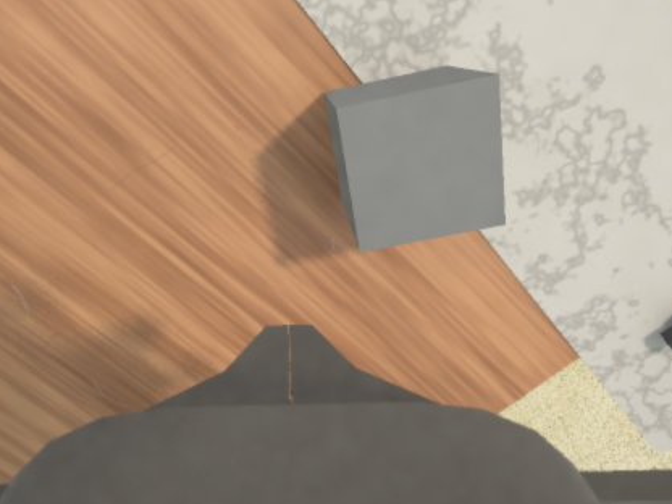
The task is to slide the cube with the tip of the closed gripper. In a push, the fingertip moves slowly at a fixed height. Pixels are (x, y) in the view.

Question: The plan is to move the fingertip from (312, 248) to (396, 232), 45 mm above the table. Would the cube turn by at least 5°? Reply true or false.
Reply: true
